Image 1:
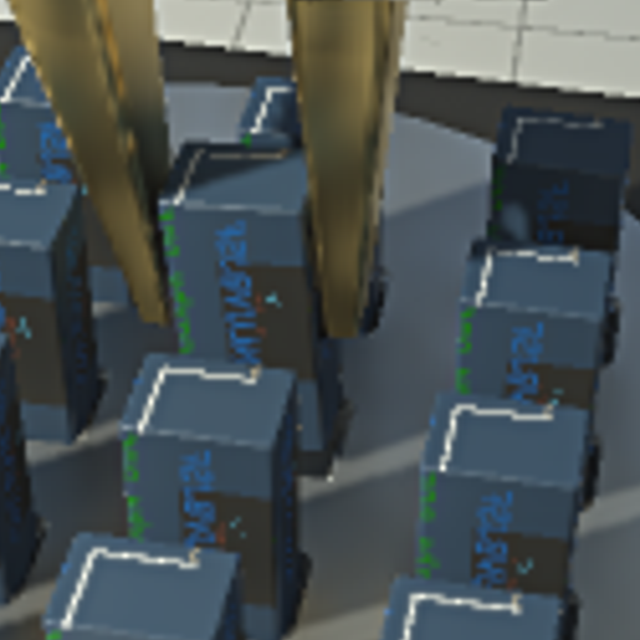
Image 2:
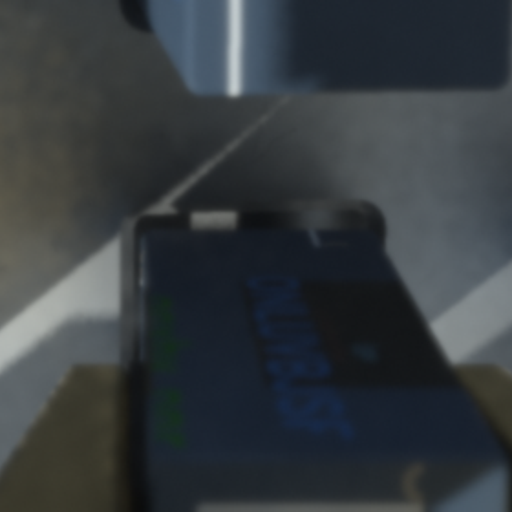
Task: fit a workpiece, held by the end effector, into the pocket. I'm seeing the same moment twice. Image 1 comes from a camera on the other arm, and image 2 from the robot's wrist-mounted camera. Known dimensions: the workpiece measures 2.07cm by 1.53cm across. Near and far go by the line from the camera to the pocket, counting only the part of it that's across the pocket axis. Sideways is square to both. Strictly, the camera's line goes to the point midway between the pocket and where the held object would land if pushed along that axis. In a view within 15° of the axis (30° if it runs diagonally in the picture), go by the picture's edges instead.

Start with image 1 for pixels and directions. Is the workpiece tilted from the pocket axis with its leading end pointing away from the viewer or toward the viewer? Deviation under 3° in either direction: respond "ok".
ok

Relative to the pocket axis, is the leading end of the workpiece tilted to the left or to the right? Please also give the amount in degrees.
4° right

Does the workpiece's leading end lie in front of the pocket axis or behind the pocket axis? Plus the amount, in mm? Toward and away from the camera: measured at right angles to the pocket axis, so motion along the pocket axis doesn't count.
0 mm

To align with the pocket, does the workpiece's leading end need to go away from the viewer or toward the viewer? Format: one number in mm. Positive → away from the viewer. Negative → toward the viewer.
0
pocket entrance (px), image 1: (270, 429)
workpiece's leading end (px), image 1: (270, 414)
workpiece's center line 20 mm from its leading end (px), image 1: (258, 314)
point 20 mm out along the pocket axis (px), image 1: (267, 331)
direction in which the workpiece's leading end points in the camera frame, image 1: [0.02, 0.74, 0.68]
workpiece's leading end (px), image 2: (258, 312)
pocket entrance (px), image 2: (252, 301)
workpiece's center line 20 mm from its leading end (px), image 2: (282, 403)
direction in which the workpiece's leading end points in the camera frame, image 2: [0.00, -0.14, 0.99]
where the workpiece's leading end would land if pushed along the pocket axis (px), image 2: (253, 300)
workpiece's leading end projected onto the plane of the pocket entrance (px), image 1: (270, 428)

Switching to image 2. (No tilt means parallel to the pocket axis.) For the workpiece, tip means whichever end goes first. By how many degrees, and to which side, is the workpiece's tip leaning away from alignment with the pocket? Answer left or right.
4 degrees, right

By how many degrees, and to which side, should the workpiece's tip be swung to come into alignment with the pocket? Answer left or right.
4 degrees, left
